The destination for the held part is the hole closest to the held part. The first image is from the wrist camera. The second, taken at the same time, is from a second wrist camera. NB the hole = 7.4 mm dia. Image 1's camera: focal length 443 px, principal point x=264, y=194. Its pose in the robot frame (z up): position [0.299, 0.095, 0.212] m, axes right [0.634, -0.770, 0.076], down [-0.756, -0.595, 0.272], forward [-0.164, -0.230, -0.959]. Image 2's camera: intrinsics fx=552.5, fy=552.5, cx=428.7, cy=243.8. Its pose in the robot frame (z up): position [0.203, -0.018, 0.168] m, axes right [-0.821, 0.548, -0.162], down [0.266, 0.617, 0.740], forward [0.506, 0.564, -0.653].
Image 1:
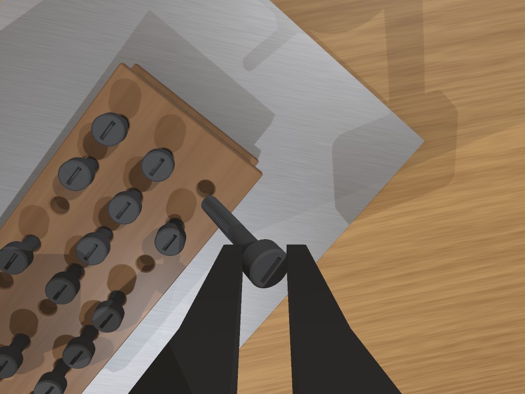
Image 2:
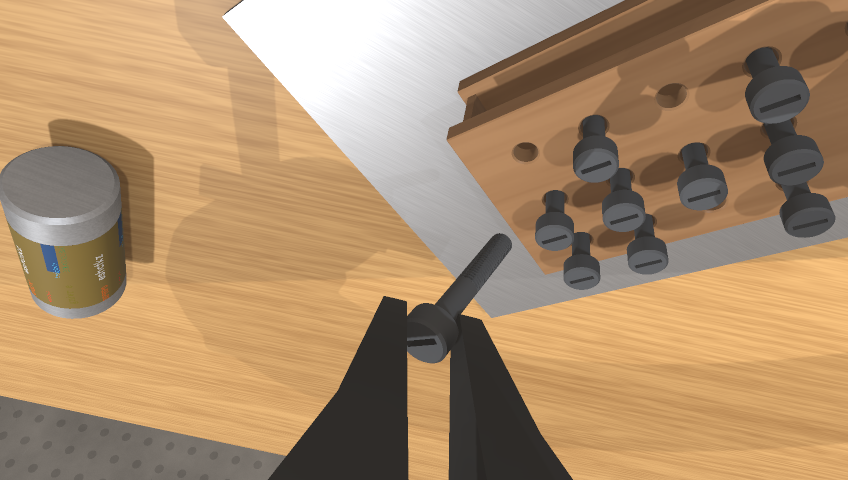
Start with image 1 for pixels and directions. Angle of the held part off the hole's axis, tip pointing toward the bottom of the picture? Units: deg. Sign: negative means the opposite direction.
-8

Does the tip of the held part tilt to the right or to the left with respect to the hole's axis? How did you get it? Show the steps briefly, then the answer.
Tip at x=209, y=203
30 mm back along its center line: x=248, y=245
If it were straight, that would be at x=204, y=236
The difference has a component of 43.4 px to the right
At about 3.7 px/mm, that's 43.4 / 3.7 = 11.7 mm
Its tail end leans asin(11.7 / 30) = 23° that way, so its tip points to the left
Answer: left

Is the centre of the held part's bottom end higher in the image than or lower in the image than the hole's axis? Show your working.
Tip at x=209, y=203, hole at x=205, y=189
Gap along the axis ≈ 33.9 mm
Pushed straight in, it lands at x=213, y=179
Its miss has a component of 9.8 px toward the top of the picture
Scale that way ≈ 2.39 px/mm
Offset = 9.8 / 2.39 = 4.1 mm
Answer: higher
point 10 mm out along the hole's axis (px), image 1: x=204, y=195
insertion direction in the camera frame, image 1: [-0.08, -0.27, 0.96]
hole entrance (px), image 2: x=525, y=153
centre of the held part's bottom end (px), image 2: x=501, y=242
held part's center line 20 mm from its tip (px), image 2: x=469, y=282
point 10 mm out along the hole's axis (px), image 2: x=524, y=175
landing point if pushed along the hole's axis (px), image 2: x=510, y=159

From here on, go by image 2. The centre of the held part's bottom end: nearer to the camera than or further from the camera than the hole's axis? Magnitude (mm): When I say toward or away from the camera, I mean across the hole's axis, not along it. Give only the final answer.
further, 2.8 mm

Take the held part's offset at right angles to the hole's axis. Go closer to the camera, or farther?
Closer.

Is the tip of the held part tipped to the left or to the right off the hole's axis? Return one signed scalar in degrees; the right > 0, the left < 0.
19

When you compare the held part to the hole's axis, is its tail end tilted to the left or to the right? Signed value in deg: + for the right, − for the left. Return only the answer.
-19

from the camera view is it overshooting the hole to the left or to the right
to the left

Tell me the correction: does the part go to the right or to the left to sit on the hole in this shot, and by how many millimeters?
To the right, 4.4 millimeters
